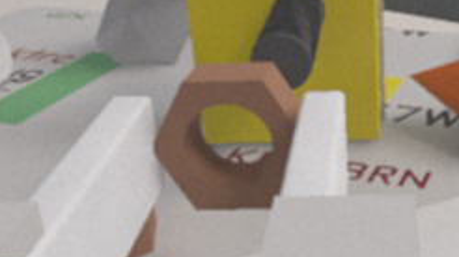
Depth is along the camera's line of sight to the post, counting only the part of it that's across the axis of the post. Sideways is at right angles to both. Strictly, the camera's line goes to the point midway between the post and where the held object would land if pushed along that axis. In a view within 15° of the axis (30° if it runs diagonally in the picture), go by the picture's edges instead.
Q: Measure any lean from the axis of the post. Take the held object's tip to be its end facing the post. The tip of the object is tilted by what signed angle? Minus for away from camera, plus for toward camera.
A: -5°
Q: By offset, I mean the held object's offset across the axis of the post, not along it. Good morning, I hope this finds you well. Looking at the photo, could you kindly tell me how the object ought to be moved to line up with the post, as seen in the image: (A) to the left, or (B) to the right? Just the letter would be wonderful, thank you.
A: B
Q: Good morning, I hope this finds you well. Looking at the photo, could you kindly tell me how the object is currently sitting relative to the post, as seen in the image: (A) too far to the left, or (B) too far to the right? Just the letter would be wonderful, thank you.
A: A
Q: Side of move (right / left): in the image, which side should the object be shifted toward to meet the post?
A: Right
